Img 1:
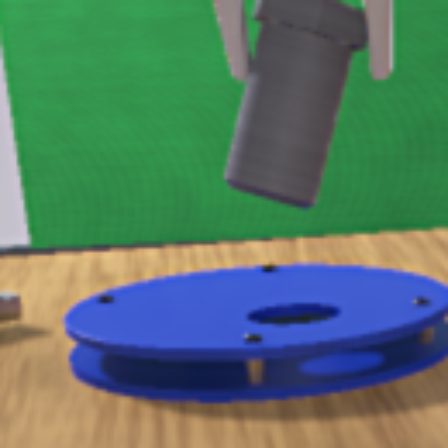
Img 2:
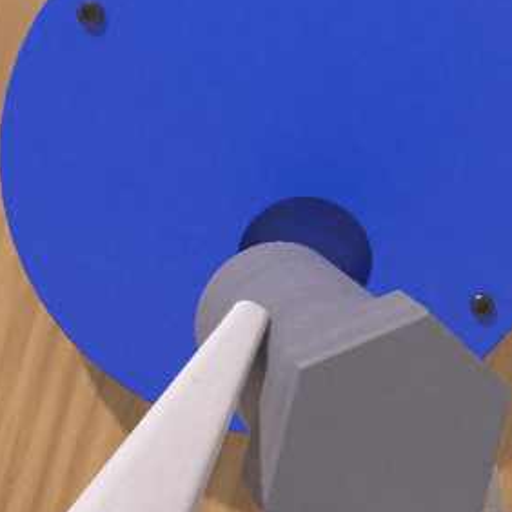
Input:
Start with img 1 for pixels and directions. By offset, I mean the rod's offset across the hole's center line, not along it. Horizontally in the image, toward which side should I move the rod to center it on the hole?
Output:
The right.
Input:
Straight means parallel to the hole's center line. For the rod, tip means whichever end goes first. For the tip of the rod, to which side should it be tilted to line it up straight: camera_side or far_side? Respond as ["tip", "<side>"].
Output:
["tip", "far_side"]
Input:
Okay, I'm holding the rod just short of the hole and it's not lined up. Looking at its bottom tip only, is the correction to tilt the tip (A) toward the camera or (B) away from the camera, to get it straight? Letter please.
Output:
B
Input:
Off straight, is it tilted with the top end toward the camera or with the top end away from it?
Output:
Top away
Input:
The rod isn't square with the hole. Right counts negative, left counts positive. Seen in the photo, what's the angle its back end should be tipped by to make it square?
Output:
19°
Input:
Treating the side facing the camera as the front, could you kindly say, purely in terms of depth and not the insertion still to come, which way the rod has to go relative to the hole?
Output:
Toward the back
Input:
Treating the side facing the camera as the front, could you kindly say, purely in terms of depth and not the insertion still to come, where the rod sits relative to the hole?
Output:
In front of it
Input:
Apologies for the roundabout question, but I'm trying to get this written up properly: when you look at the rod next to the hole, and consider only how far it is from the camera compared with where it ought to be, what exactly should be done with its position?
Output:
Move it farther from the camera
